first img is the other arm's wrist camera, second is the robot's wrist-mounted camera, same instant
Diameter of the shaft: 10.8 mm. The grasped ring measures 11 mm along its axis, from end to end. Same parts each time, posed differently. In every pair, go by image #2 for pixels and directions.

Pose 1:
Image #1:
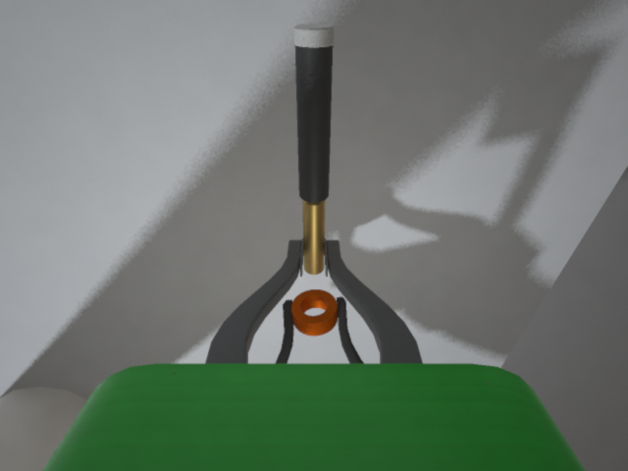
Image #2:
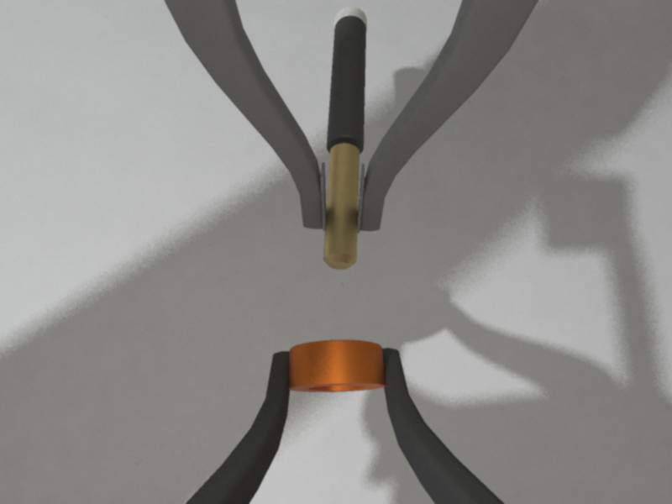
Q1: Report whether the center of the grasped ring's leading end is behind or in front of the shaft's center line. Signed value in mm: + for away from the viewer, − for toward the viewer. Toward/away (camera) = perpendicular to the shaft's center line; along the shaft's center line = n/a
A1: -1
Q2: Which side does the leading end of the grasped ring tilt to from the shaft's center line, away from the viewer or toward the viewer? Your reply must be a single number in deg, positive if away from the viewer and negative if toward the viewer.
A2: 0
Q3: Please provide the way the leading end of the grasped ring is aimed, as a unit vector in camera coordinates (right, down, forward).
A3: [-0.03, -0.91, 0.40]

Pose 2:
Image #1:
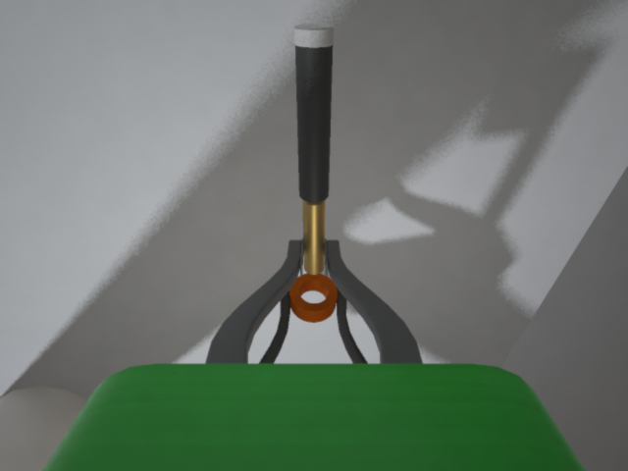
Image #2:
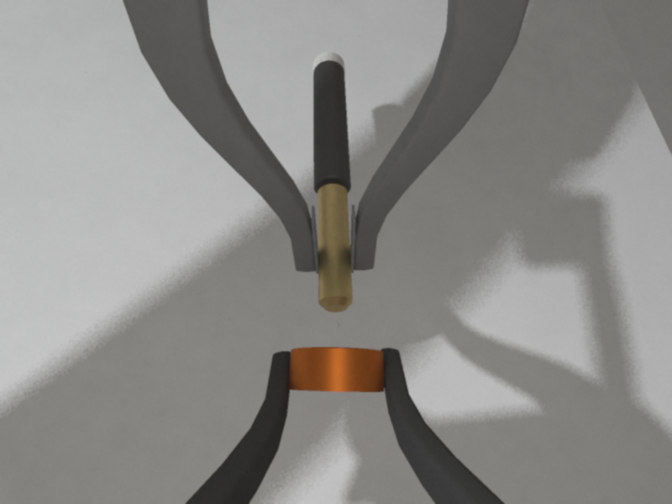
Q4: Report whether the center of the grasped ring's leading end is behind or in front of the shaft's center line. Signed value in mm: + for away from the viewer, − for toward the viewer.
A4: -2
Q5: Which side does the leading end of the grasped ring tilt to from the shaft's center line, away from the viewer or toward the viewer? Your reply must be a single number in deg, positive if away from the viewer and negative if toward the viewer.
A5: -10
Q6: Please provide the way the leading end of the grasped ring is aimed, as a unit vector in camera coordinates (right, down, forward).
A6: [0.02, -0.95, 0.31]

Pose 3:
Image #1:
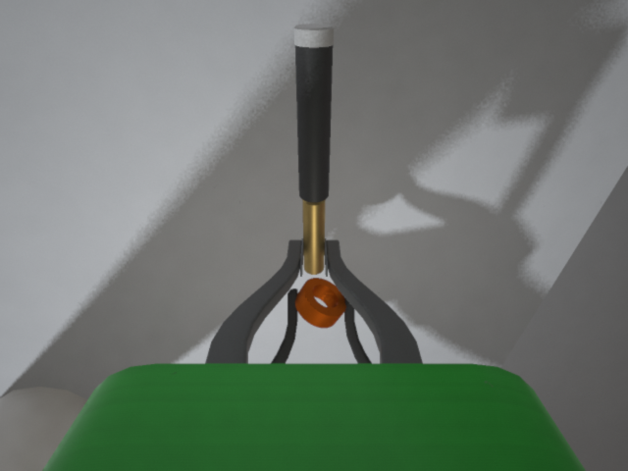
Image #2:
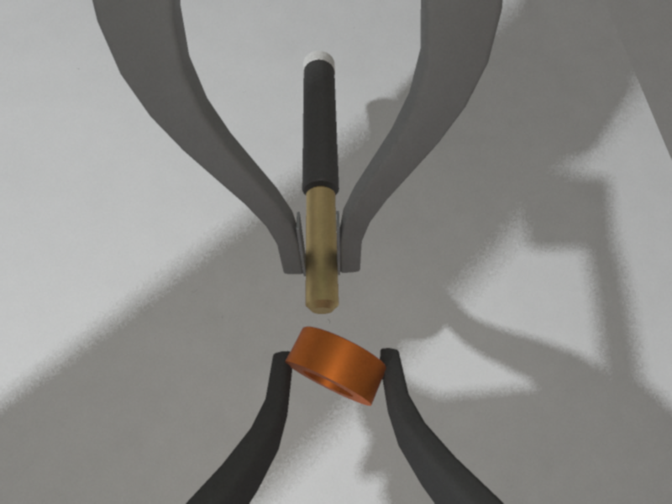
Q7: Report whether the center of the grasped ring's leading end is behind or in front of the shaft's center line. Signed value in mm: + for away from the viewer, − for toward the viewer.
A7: -6
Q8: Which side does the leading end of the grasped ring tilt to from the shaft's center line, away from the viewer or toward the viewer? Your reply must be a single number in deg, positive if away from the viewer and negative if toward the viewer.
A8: -1
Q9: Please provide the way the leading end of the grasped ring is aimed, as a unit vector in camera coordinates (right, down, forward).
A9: [0.43, -0.82, 0.39]

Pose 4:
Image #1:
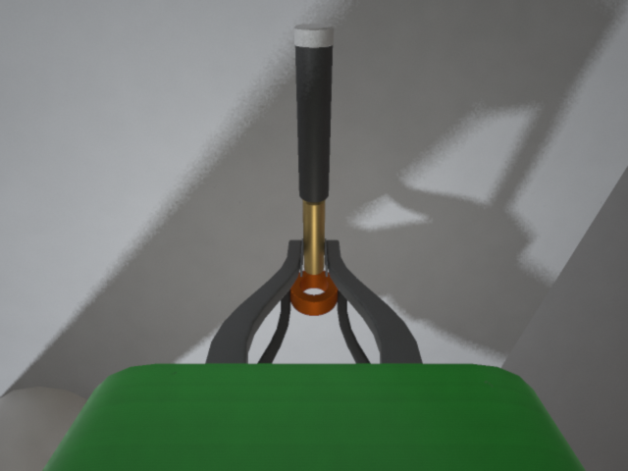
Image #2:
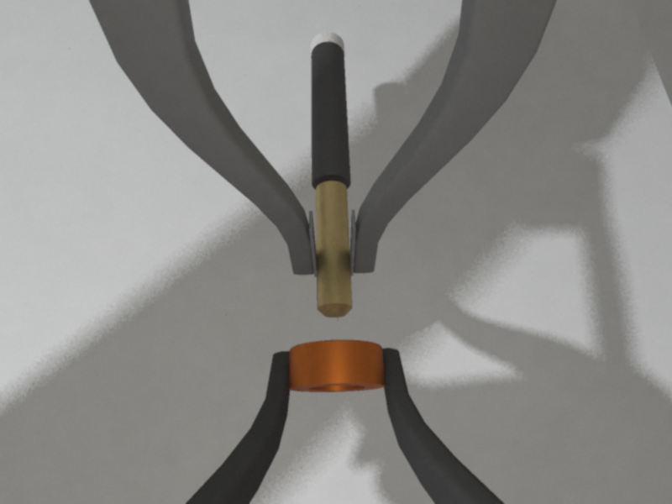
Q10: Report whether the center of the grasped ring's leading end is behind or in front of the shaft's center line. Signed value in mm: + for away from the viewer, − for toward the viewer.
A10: 0
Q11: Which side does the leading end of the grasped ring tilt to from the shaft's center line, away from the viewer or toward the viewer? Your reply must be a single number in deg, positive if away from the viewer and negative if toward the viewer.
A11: 0
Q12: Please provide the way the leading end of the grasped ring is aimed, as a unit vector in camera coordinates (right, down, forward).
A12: [-0.03, -0.91, 0.40]
